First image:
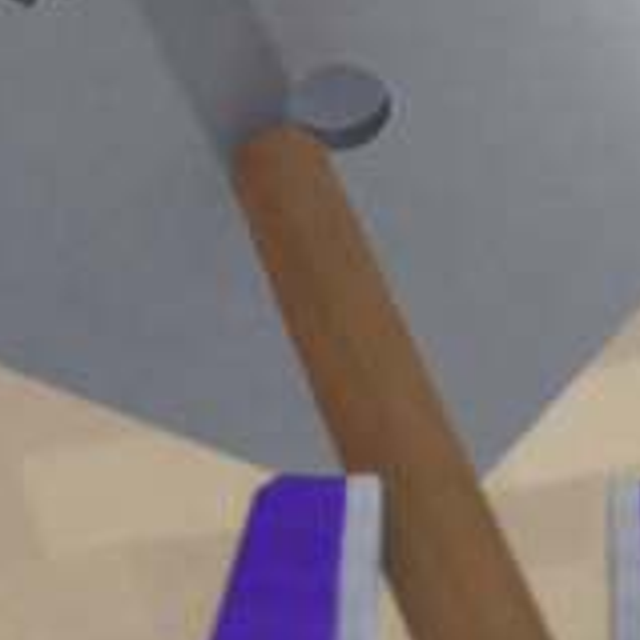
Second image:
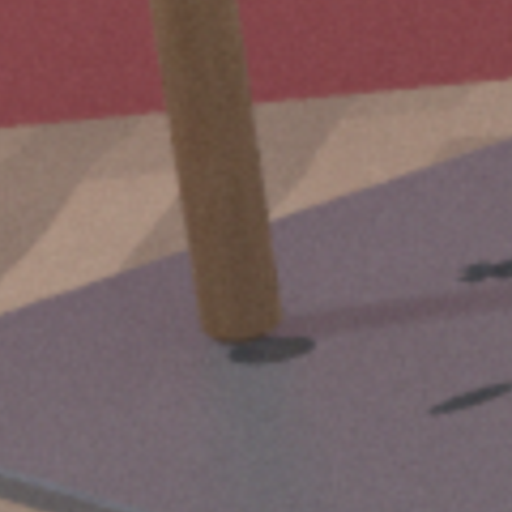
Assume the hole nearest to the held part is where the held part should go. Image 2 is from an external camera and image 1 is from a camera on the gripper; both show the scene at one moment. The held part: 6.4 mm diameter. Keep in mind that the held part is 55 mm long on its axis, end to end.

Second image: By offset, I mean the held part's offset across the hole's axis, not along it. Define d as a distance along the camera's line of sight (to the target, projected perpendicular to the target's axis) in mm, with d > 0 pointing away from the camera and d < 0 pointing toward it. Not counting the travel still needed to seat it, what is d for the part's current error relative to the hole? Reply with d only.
5.1
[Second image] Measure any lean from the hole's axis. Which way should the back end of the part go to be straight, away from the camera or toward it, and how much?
Away from the camera, 10 degrees.
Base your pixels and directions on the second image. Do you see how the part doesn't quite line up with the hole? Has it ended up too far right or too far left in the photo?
It's ended up too far left.
